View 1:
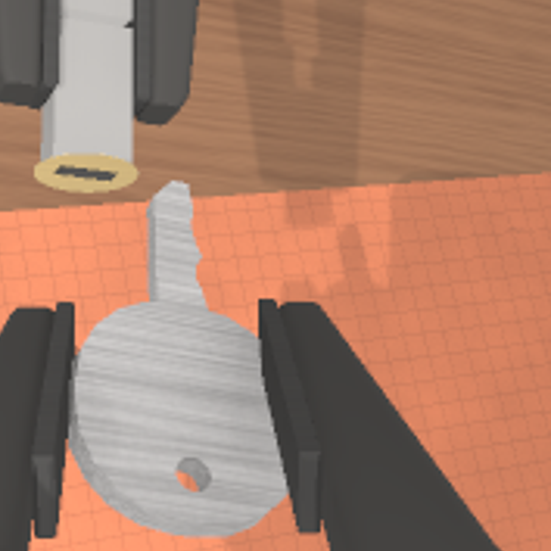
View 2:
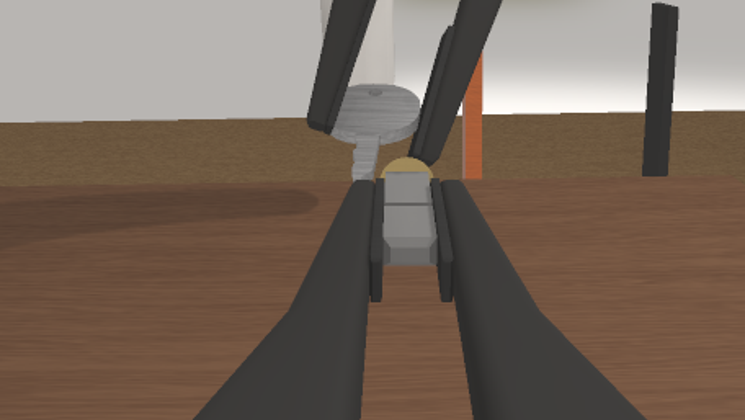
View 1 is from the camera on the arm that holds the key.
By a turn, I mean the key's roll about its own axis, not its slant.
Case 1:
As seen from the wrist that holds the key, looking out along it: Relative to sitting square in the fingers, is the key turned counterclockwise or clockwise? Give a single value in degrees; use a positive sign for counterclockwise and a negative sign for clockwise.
-20
